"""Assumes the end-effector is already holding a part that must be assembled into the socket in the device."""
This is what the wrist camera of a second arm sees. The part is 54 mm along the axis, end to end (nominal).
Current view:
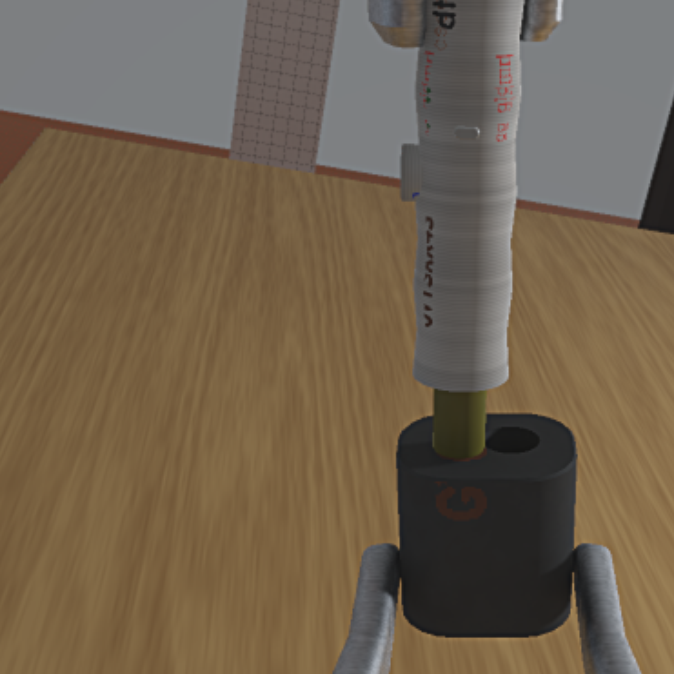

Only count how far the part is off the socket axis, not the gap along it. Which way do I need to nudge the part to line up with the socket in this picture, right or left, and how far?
Right, 6.0 mm

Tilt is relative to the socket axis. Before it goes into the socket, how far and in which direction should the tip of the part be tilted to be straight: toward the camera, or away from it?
3° away from the camera

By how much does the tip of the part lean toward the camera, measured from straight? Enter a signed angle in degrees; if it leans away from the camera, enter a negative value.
3°

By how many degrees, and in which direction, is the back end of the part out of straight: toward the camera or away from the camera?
3°, away from the camera

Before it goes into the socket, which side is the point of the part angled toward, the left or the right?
It's angled toward the left.

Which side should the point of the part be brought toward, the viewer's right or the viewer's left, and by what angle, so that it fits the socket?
The viewer's right, 2°

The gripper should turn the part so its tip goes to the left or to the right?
So the tip goes to the right.

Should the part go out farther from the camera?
Yes

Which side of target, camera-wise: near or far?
Near.
